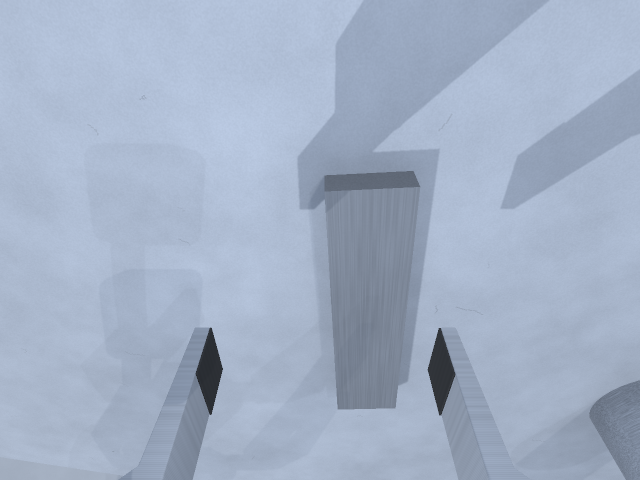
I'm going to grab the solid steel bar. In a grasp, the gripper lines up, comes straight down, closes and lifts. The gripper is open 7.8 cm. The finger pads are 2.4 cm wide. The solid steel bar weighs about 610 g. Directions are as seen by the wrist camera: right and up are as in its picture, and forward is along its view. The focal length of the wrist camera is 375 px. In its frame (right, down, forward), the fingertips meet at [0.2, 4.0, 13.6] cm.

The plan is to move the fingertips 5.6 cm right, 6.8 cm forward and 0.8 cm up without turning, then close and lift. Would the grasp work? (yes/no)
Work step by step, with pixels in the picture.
Open fingertips: [355, 298] and [499, 298]
Their height above the table: -0.5 cm
Way in: a finger hits the solid steel bar at [356, 339].
Answer: no
